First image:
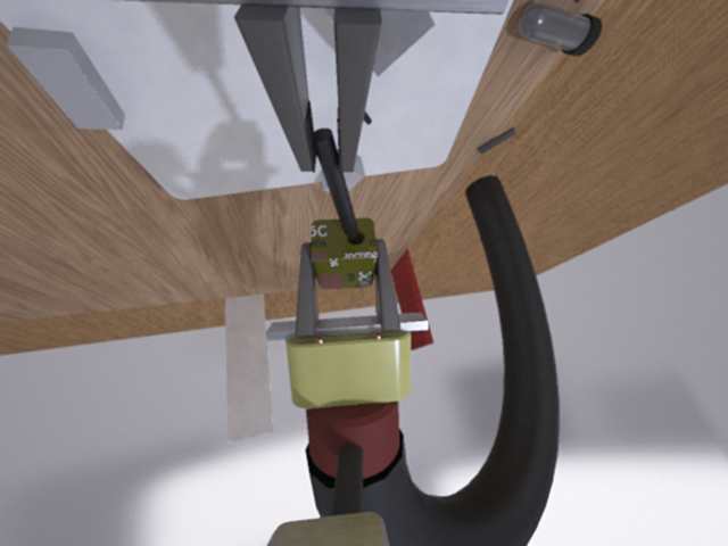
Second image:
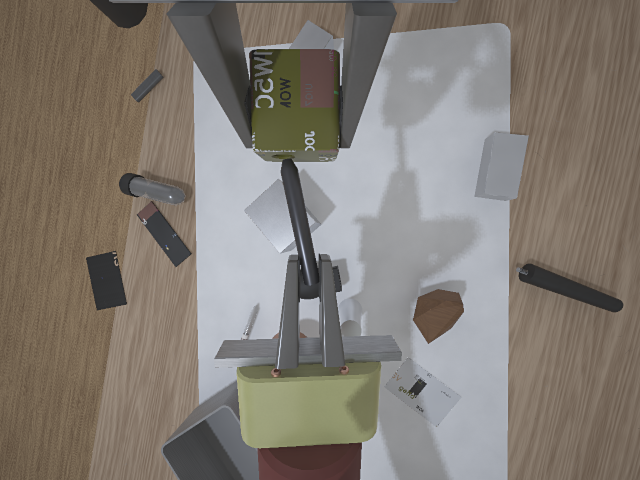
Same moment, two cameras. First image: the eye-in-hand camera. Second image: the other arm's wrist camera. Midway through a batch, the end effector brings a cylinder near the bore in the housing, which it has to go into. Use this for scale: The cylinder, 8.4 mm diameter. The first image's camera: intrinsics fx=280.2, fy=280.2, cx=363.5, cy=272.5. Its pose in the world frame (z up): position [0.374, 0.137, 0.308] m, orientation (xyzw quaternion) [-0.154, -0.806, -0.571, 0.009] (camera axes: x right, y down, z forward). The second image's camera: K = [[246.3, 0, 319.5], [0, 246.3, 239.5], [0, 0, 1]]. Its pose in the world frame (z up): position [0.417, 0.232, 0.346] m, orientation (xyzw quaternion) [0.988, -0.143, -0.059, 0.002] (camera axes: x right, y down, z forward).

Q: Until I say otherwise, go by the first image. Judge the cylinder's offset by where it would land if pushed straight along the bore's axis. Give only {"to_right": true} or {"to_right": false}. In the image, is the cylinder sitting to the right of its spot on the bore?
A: {"to_right": false}
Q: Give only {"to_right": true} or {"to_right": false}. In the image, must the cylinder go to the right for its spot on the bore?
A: {"to_right": true}
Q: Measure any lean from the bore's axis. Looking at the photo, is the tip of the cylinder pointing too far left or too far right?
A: It's pointing too far right.
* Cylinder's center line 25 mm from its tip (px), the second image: [297, 212]
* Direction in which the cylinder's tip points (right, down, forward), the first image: [0.16, 0.50, 0.85]
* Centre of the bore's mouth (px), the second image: [283, 156]
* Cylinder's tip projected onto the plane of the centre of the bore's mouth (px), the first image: [352, 237]
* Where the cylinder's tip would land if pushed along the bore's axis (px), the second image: [286, 156]
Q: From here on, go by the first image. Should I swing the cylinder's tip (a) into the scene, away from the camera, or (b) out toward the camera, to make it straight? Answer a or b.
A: a
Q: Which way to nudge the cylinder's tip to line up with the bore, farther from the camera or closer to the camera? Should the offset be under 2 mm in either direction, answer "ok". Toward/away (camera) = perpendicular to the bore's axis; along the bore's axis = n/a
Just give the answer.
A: ok
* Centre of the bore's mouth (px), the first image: [355, 236]
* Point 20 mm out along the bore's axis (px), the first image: [355, 213]
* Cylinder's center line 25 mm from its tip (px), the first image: [342, 203]
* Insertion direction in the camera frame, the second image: [0.00, -0.99, -0.14]
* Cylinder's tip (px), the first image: [352, 235]
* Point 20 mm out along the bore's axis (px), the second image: [284, 200]
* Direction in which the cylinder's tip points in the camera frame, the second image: [-0.19, -0.96, -0.20]
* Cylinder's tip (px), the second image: [286, 159]
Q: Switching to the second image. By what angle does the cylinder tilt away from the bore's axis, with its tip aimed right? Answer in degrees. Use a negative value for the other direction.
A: -11
